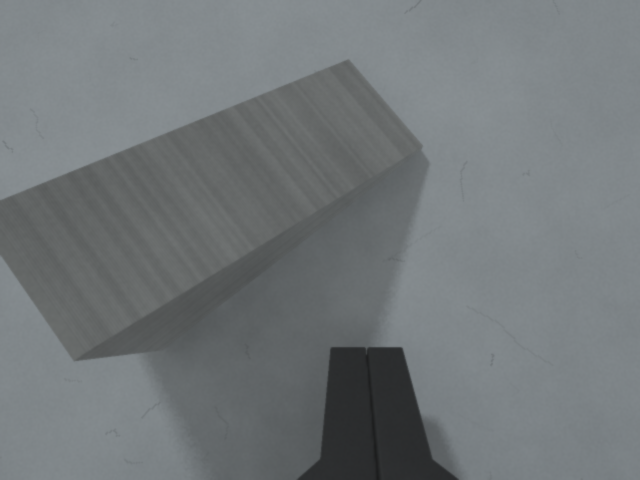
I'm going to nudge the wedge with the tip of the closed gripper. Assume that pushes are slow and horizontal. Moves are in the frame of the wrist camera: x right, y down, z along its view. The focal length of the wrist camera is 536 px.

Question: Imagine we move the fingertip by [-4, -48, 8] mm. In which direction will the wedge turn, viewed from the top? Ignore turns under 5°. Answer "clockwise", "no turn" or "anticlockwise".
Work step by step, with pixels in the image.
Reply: The push goes from [365, 371] to [345, 162].
In the image, it goes mostly up.
The center of mass is at [207, 216]. Projected to the push's height, it's at [214, 223].
The push's line passes right of the center of mass.
Pushing up, right of the center of mass, turns it counterclockwise.
Answer: anticlockwise

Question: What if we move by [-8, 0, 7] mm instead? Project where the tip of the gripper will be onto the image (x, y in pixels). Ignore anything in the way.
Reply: [330, 364]

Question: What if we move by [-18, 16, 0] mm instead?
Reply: [283, 441]

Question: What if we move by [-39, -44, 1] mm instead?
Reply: [193, 174]

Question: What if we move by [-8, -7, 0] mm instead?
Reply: [328, 339]

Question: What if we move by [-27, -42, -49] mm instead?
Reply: [193, 144]
